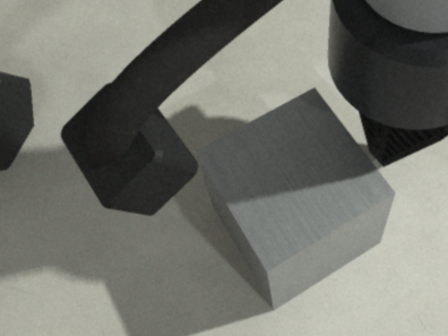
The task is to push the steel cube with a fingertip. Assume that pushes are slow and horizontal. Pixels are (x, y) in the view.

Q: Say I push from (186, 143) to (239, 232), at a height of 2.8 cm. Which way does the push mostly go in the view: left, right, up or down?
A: down

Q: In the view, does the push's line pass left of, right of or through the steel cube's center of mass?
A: Left of it

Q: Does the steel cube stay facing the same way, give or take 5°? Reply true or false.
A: false
